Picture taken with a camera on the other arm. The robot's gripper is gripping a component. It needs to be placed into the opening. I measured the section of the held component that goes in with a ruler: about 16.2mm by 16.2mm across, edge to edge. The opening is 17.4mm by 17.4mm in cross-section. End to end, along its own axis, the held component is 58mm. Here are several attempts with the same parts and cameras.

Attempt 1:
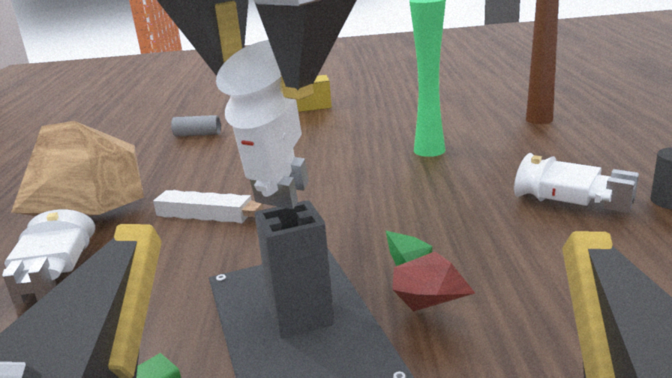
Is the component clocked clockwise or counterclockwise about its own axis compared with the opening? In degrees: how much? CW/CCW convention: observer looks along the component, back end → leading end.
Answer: Clockwise, 40.0°
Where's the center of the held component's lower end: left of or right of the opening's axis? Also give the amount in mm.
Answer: Left, 1.2 mm
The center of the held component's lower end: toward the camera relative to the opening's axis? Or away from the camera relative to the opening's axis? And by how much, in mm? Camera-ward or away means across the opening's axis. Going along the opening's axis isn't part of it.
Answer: Away, 5.6 mm
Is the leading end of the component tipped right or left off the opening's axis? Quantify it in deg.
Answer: Right, 3.4°
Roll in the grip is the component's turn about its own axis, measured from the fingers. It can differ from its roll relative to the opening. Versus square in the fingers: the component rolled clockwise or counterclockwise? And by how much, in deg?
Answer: Counterclockwise, 16.7°
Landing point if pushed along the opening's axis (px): (285, 211)
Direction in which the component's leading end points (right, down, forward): [0.09, 0.74, 0.67]

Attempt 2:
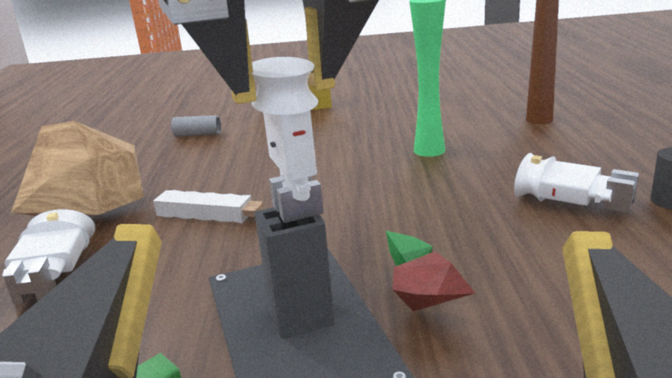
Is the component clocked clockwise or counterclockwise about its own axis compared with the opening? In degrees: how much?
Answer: Counterclockwise, 1.8°
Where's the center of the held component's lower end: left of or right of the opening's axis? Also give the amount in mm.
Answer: Right, 3.9 mm
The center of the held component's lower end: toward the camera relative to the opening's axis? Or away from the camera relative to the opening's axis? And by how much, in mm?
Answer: Away, 2.5 mm
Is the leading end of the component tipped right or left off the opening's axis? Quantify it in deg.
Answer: Right, 0.5°
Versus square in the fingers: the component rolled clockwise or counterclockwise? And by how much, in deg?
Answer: 0.0°
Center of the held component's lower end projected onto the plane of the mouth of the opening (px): (298, 213)
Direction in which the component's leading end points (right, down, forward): [0.09, 0.91, 0.41]

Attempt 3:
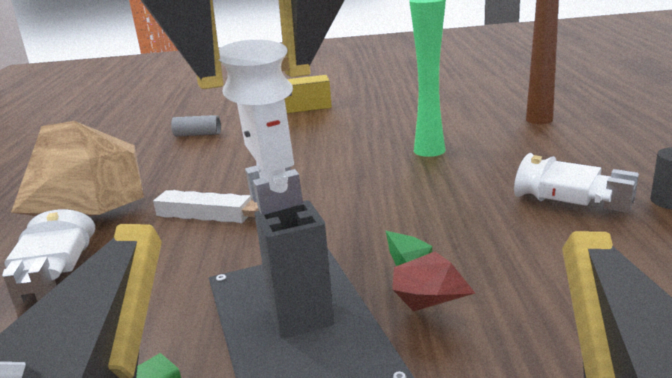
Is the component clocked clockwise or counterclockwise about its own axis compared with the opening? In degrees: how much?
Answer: Counterclockwise, 2.7°
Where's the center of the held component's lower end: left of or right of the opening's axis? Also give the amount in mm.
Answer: Left, 3.9 mm
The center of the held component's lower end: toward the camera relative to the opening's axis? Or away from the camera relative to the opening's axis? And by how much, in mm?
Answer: Toward, 4.2 mm
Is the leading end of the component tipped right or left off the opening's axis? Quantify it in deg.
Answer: Right, 1.9°
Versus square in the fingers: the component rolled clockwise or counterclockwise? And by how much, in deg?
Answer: Counterclockwise, 0.2°
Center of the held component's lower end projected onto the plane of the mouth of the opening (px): (279, 223)
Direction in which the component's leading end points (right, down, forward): [0.10, 0.88, 0.47]

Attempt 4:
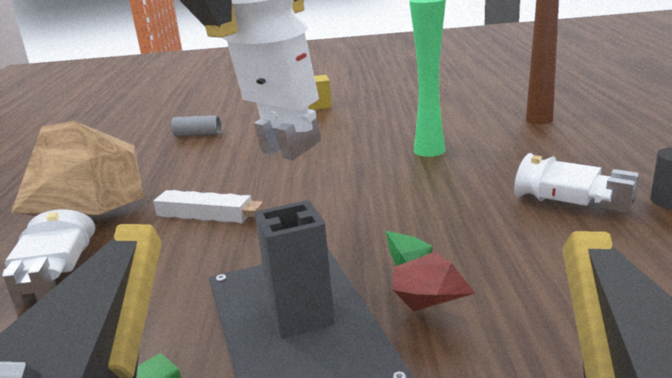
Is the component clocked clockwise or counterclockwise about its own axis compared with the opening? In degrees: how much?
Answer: Counterclockwise, 30.4°
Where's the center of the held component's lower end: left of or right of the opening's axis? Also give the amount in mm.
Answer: Right, 4.3 mm
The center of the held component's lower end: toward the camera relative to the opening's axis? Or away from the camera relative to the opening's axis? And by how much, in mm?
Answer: 0.0 mm
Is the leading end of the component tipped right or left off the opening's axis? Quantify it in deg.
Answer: Right, 6.6°
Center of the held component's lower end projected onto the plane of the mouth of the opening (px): (299, 216)
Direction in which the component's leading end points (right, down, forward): [0.18, 0.84, 0.52]

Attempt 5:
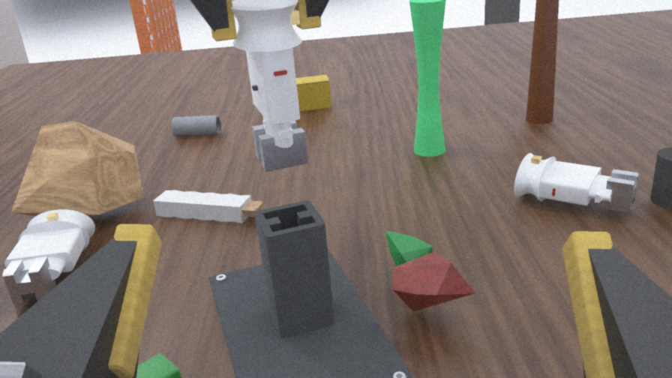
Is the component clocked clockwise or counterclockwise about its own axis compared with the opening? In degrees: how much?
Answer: 0.0°
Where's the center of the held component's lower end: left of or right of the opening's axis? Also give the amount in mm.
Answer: 0.0 mm
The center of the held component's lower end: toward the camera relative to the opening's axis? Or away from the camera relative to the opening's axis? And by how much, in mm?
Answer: 0.0 mm
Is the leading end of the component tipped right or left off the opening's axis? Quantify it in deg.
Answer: 0.0°
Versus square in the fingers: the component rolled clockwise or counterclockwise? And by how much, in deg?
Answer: 0.0°
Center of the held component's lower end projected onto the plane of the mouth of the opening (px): (288, 217)
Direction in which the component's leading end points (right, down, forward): [0.08, 0.90, 0.42]

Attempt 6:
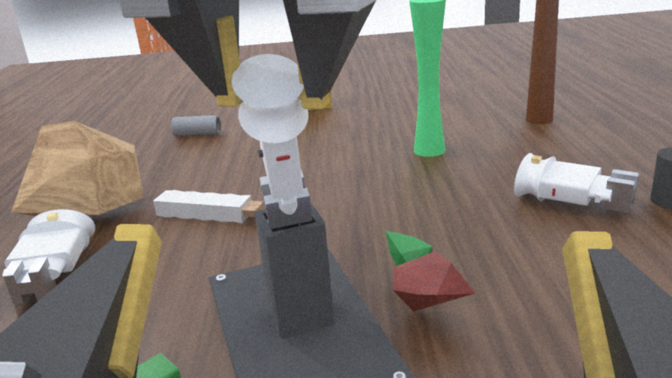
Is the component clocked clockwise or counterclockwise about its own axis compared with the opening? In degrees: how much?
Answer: Clockwise, 6.6°
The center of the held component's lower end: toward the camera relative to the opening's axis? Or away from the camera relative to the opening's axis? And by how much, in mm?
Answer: Toward, 4.2 mm
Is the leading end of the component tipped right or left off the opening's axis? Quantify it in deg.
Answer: Right, 1.0°
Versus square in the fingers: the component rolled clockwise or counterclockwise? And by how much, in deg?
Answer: Counterclockwise, 30.5°
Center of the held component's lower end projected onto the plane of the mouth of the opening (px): (289, 222)
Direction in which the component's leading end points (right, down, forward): [0.06, 0.77, 0.64]

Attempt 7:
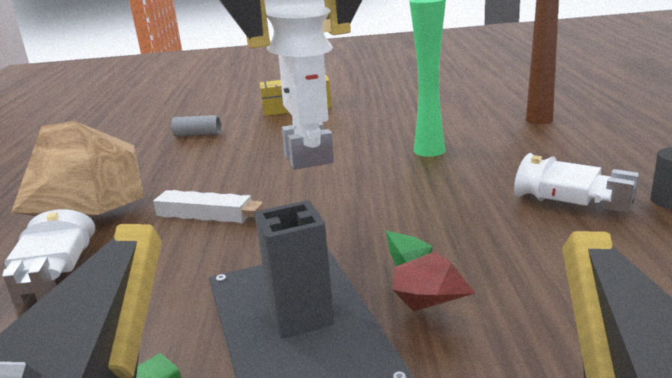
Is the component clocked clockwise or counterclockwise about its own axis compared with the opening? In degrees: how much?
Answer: Clockwise, 1.7°
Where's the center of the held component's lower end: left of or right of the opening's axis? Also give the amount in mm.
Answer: Right, 10.4 mm
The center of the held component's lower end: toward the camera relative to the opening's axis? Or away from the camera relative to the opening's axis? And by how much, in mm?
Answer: Away, 11.8 mm
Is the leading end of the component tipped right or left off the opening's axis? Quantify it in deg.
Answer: Left, 1.2°
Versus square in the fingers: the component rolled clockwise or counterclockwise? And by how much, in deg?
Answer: 0.0°
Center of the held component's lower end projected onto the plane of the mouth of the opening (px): (313, 201)
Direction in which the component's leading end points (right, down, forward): [0.06, 0.91, 0.41]

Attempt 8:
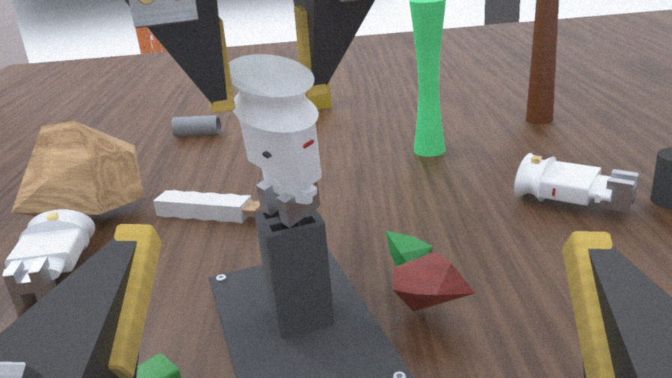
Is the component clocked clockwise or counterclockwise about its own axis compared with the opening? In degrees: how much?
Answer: Counterclockwise, 26.1°
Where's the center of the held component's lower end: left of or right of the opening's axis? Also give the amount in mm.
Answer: Right, 1.2 mm
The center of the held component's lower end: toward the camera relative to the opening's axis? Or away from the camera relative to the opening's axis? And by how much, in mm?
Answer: Toward, 4.4 mm
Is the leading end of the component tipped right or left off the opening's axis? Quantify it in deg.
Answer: Right, 2.1°
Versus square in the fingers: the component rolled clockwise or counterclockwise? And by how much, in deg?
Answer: Counterclockwise, 26.7°
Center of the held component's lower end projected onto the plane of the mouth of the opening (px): (292, 222)
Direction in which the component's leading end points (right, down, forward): [0.08, 0.77, 0.63]
